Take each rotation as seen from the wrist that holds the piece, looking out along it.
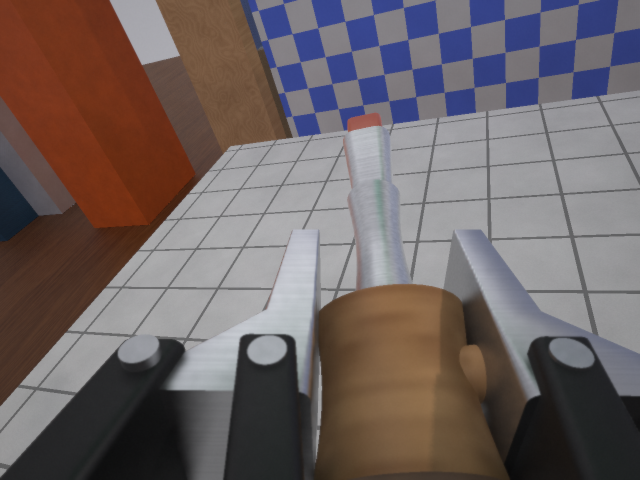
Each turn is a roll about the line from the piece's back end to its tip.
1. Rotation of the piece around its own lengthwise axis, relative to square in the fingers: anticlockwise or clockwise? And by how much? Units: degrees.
anticlockwise, 12.3°

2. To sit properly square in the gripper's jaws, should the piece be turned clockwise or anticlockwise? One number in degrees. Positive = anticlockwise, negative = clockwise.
-12.3
